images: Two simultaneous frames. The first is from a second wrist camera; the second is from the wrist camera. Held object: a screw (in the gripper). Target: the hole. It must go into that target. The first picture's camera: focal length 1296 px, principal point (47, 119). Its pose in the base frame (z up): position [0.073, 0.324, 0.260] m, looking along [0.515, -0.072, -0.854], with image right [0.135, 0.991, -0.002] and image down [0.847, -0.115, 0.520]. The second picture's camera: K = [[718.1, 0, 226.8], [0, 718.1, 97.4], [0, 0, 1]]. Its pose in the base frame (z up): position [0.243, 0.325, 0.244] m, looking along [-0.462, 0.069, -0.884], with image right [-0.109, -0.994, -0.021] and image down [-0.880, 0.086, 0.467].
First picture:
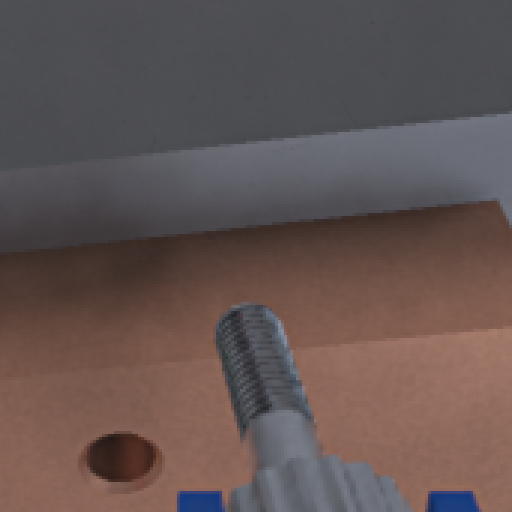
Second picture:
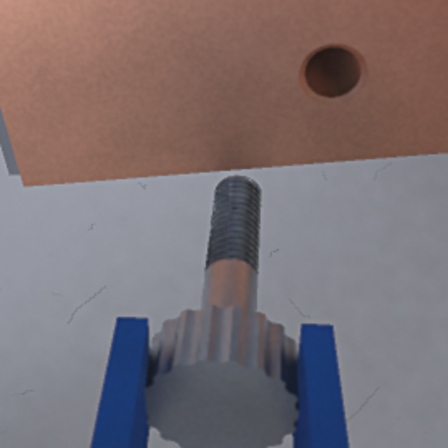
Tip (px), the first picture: (247, 330)
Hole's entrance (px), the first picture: (120, 463)
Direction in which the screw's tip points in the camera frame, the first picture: [-0.04, -0.44, 0.90]
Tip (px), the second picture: (238, 192)
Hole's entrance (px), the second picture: (333, 75)
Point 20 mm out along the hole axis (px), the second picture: (350, 144)
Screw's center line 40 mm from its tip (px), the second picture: (220, 409)
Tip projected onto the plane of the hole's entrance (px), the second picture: (238, 190)
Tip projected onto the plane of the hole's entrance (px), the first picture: (246, 327)

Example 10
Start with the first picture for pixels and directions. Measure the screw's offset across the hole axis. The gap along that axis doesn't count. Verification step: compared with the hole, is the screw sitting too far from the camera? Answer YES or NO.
NO

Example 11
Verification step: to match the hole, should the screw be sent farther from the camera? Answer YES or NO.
YES

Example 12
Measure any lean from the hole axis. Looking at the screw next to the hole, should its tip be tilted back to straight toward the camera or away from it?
Its tip should be tilted back toward the camera.

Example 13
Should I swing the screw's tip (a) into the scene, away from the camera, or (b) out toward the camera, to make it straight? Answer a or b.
b

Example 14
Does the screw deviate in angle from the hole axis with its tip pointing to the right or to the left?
Left
